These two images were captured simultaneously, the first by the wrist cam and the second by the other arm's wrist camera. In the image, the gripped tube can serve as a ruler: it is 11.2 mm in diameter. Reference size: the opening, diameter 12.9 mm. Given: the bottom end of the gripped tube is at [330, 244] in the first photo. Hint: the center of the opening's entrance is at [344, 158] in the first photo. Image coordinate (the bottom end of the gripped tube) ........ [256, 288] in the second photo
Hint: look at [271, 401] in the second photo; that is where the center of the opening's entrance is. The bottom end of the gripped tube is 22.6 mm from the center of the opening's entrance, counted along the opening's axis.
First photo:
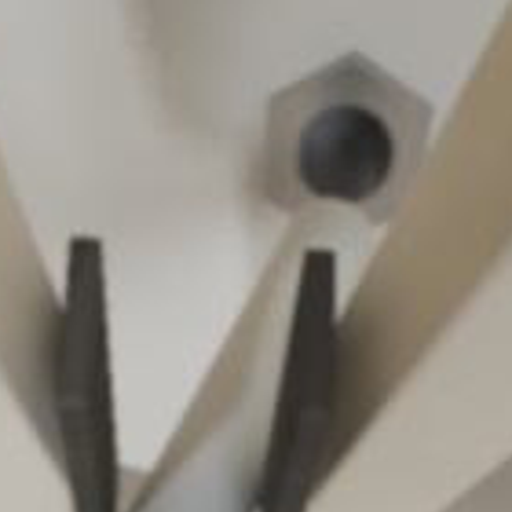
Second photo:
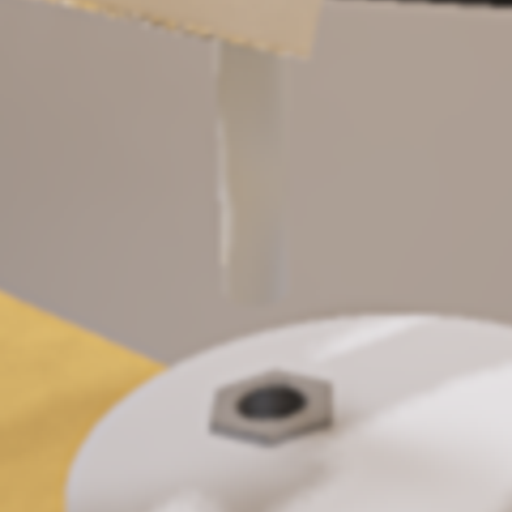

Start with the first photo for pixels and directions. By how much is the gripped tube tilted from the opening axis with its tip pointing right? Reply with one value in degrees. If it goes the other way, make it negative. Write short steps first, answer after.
Tip at [330, 244]
30 mm back along its center line: [258, 385]
If it were straight, that would be at [307, 394]
The difference has a component of 50.3 px left
At about 9.14 px/mm, that's 50.3 / 9.14 = 5.5 mm
Its tail end leans asin(5.5 / 30) = 11° that way, so its tip points right
Final answer: 11
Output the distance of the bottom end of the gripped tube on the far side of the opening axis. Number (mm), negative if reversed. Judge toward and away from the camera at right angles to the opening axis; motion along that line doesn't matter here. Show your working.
The first photo: tip at [330, 244], opening at [344, 158]
The second photo: tip at [256, 288], opening at [271, 401]
Let g be the gap along the axis, d the offset away from the first photo's camera, and s the offset to the right in the first photo
s ≈ -0.1 mm
In the first photo it looks 9.3 mm out along the axis: 0.44 g + 0.9 d = 9.3
In the second photo it looks 19.5 mm out along the axis: 0.87 g + 0.18 d + 0.46 s = 19.5
Solving: g = 22.6 mm, d = -0.7 mm
Final answer: -0.7
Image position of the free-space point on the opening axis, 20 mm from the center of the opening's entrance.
[331, 239]
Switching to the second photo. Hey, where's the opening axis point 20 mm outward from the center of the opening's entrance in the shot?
[261, 300]
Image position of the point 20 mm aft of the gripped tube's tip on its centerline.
[254, 188]
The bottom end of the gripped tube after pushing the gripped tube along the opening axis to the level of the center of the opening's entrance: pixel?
[267, 402]
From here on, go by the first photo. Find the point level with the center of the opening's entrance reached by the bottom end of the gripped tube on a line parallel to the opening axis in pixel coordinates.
[344, 152]
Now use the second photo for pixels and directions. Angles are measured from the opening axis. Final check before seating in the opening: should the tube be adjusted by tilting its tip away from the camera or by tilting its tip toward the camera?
It should be adjusted by tilting its tip 10° toward the camera.
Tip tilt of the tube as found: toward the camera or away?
As found, the tip is tilted 10° away from the camera.
